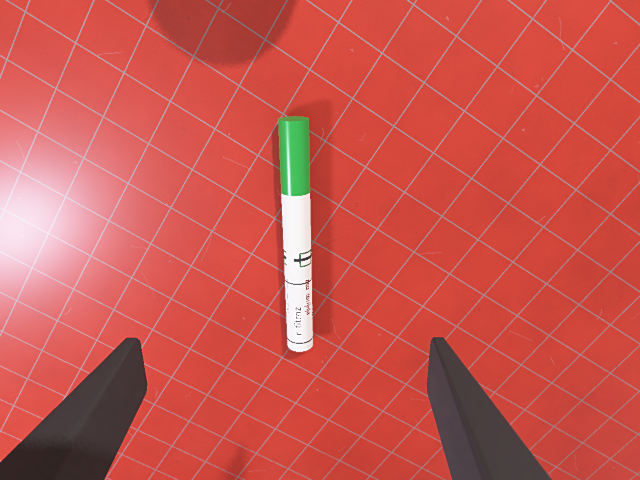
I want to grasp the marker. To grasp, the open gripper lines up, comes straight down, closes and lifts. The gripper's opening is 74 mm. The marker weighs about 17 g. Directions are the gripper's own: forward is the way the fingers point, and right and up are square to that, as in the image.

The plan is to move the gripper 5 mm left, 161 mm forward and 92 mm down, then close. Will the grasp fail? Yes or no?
No

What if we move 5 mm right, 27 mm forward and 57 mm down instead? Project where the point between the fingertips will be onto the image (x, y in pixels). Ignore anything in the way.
(311, 449)

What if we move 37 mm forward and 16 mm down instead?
(294, 337)
